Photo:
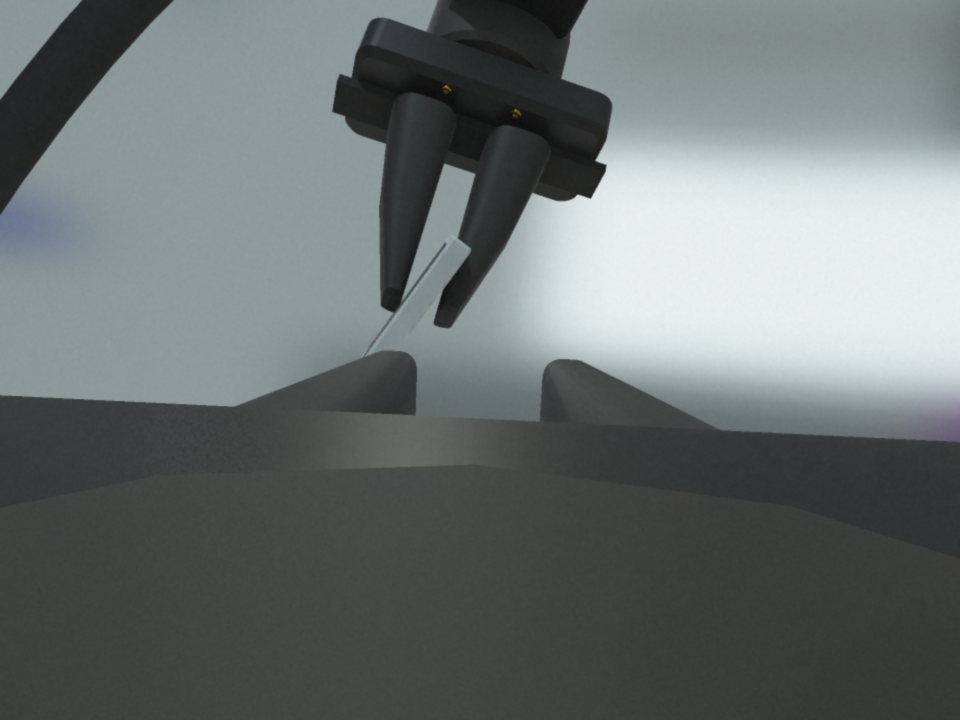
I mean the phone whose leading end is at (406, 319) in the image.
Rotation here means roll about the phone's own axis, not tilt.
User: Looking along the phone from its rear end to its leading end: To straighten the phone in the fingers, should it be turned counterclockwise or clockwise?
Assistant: Clockwise
